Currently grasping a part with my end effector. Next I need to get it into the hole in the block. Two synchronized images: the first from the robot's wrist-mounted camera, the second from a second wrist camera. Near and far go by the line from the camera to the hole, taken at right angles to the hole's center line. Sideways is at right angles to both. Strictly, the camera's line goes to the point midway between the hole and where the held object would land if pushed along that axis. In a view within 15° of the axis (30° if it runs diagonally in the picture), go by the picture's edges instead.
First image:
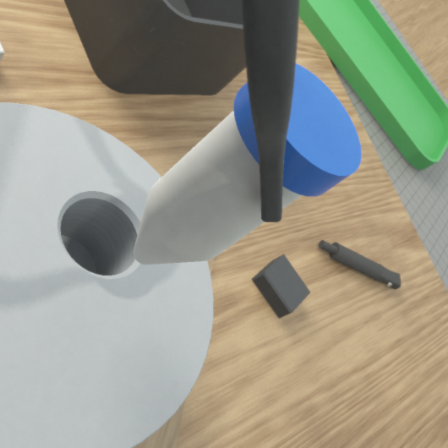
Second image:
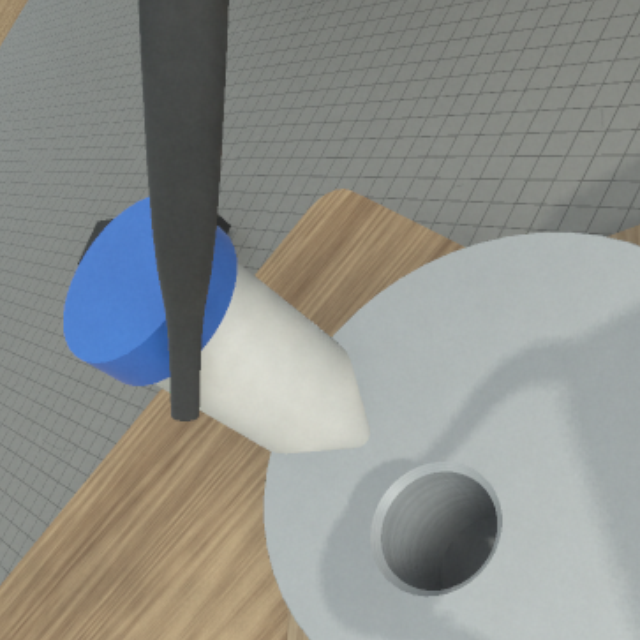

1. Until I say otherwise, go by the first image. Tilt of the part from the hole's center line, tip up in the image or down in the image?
Down

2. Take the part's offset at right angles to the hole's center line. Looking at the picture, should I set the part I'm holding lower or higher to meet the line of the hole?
higher

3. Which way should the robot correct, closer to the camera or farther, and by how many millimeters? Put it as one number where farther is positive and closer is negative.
+11.3 mm

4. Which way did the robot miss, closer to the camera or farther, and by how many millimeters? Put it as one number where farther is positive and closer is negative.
-11.3 mm

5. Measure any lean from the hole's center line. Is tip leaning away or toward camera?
toward

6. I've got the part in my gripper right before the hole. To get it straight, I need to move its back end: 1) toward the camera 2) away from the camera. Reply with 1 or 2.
1
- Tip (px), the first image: [142, 254]
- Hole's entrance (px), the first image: [103, 233]
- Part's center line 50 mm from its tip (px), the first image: [240, 175]
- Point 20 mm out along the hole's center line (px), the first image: [132, 209]
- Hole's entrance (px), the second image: [432, 526]
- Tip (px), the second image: [357, 434]
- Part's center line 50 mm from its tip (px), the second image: [226, 344]
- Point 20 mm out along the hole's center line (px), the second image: [391, 497]
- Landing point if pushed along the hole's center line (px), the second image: [405, 471]
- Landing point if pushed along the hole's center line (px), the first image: [107, 280]

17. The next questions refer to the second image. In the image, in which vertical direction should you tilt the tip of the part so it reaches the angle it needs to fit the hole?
Down

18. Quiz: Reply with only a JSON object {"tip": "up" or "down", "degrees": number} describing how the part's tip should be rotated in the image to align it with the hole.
{"tip": "down", "degrees": 2}
